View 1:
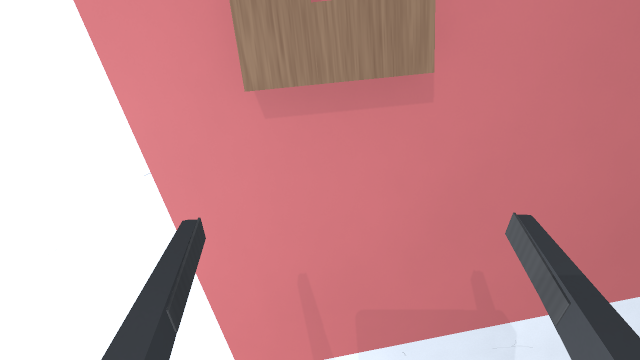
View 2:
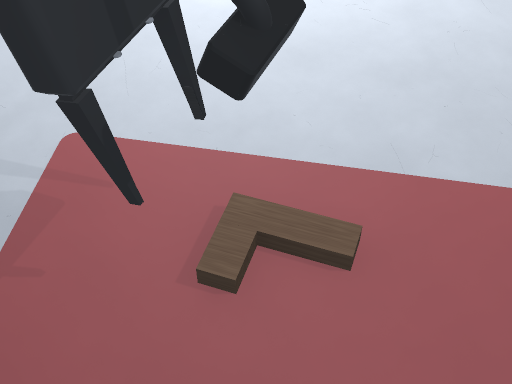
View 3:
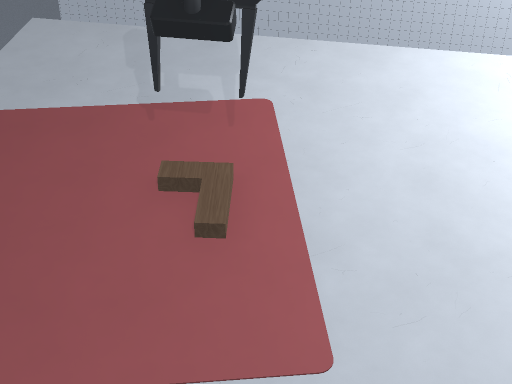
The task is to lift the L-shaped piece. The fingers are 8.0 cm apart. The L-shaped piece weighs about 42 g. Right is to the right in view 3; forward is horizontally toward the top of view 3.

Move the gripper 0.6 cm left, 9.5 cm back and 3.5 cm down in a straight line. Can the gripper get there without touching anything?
Yes.
